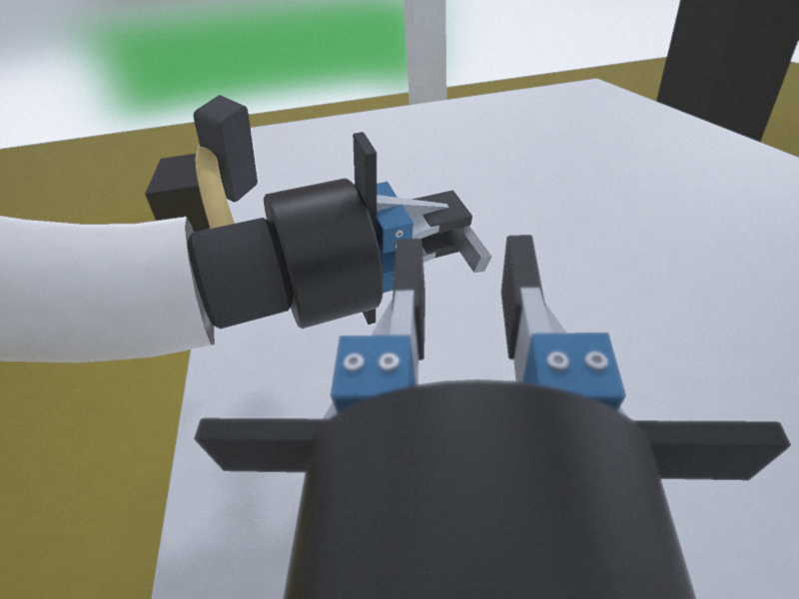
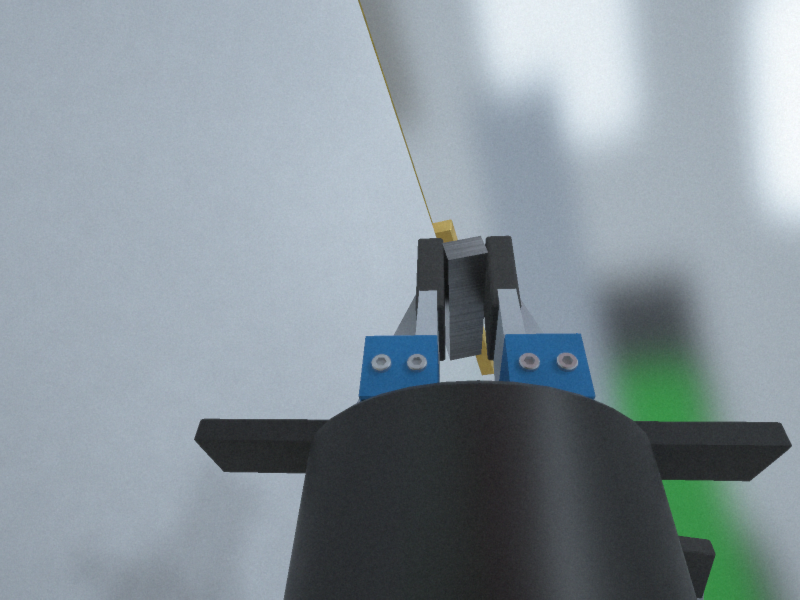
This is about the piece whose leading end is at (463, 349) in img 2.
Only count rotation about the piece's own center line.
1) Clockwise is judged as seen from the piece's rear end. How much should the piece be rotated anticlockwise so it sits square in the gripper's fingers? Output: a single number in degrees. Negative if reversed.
-13

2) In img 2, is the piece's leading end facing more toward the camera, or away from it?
Away

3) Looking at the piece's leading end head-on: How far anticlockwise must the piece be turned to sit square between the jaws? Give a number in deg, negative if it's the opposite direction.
+13

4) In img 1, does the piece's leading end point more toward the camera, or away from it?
Toward
